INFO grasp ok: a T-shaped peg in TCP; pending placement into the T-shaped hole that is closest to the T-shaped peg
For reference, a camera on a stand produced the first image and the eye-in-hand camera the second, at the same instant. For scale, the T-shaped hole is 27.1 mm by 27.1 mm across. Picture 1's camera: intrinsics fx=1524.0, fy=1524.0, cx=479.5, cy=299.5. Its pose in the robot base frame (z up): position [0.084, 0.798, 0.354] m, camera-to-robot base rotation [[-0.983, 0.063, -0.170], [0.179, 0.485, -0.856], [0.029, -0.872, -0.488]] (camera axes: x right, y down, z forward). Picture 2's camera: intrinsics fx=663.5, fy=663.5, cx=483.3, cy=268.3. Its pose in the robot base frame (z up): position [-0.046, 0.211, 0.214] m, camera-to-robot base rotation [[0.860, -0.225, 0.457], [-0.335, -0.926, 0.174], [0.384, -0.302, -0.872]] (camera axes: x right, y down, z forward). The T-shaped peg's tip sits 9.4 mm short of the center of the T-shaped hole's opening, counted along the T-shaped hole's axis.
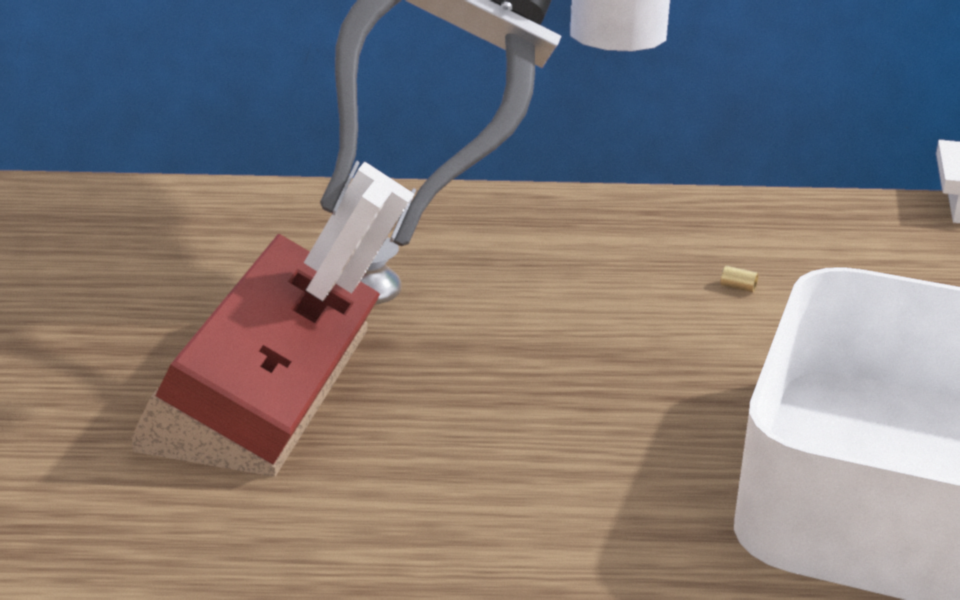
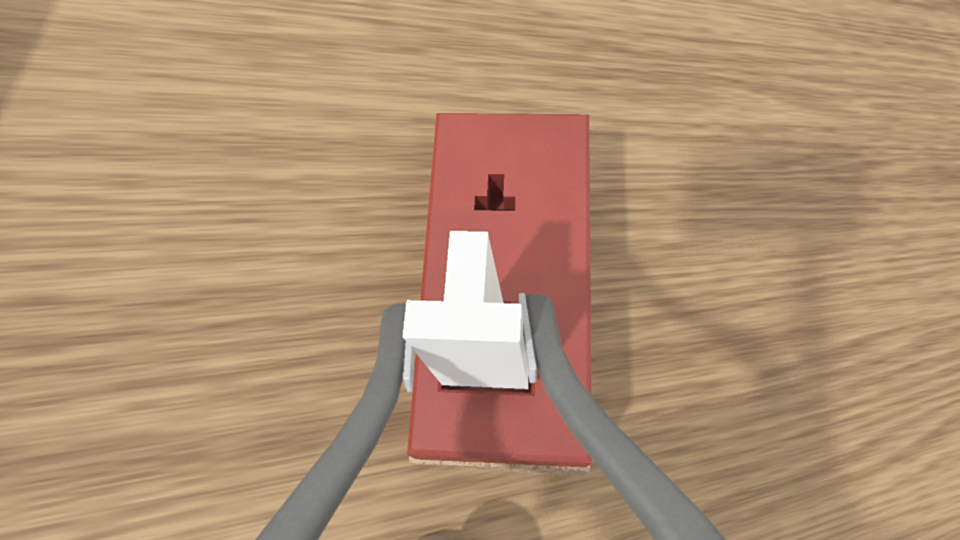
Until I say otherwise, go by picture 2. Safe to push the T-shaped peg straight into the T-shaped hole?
No. Swing the T-shaped peg's back end 2.2 degrees to the right, pivoting on its tip. Move the T-shaped peg 0.19 cm toward the top of the picture. Then push it straight in.
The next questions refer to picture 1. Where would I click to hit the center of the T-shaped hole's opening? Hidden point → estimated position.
(314, 300)
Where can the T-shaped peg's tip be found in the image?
(324, 282)
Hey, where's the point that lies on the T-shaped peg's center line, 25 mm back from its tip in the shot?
(349, 240)
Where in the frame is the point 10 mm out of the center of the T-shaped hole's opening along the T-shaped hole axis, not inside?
(324, 283)
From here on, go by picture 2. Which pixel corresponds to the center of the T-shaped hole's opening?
(488, 346)
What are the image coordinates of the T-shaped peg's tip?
(487, 344)
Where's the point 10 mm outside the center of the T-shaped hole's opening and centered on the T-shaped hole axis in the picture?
(486, 337)
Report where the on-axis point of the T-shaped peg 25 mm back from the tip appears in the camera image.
(478, 320)
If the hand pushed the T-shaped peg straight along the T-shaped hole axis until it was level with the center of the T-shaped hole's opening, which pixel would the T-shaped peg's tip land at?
(488, 352)
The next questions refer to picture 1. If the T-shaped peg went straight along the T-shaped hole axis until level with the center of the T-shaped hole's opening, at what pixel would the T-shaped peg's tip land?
(315, 298)
